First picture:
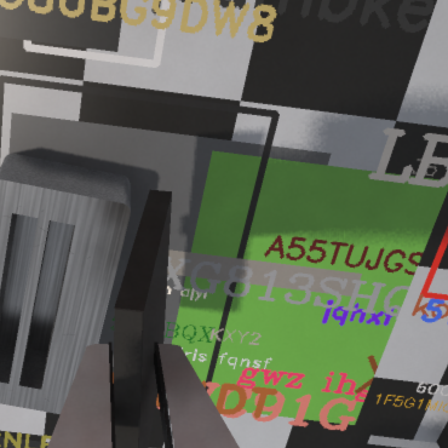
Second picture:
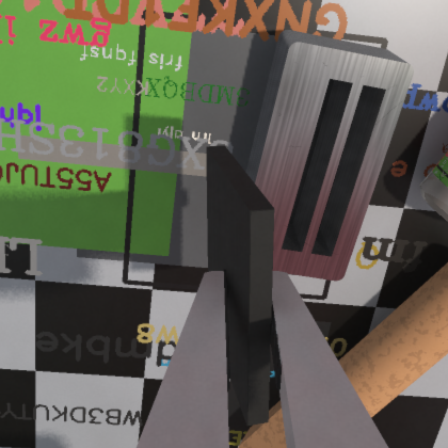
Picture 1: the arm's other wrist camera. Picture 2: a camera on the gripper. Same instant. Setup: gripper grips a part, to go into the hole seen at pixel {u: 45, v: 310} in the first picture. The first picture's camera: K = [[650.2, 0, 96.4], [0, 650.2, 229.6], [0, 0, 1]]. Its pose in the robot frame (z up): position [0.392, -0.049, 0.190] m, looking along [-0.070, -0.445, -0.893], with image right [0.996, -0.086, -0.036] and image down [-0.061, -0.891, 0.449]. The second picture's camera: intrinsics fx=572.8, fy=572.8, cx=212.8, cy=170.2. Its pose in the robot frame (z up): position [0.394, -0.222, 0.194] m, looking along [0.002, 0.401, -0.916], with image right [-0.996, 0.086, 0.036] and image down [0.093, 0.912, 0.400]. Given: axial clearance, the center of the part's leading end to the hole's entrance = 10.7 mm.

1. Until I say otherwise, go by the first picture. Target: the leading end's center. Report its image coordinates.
(156, 285)

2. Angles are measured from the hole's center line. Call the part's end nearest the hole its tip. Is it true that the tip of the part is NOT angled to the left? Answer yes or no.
yes

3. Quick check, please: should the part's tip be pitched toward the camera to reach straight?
No

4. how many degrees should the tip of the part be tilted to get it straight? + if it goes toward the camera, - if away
-5°

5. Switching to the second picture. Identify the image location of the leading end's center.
(216, 235)

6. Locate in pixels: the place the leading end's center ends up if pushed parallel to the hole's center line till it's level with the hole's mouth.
(214, 218)

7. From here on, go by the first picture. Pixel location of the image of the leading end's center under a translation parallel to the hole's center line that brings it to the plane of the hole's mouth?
(154, 265)

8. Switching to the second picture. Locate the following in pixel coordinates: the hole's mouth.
(314, 171)

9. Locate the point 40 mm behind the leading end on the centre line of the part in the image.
(252, 309)

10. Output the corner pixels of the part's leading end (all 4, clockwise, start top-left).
(206, 146), (224, 145), (224, 314), (208, 316)

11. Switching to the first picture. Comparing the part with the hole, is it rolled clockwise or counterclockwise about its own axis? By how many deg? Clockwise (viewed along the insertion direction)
counterclockwise, 11 deg

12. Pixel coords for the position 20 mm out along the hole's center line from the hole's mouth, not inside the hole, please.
(36, 354)

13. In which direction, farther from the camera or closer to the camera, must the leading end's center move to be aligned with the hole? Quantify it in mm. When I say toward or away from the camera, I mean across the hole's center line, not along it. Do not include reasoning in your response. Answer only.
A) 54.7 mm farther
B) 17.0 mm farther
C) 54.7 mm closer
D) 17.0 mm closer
B

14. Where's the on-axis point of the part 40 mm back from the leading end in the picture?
(131, 398)

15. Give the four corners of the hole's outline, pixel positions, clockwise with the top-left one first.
(49, 220), (75, 225), (41, 389), (18, 385)

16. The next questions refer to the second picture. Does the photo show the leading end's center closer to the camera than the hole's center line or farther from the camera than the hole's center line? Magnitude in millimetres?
farther, 6.9 mm

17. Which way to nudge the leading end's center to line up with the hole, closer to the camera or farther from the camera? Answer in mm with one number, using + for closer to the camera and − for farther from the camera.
6.9

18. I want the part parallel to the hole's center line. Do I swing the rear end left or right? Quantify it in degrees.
left, 11 deg

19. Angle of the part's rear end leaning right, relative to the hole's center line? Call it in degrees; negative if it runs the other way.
11

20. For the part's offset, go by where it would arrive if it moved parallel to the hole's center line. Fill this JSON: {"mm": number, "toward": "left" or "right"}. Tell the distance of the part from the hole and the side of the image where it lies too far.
{"mm": 33.3, "toward": "left"}

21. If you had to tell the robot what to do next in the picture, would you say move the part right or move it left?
I'd say move it right.
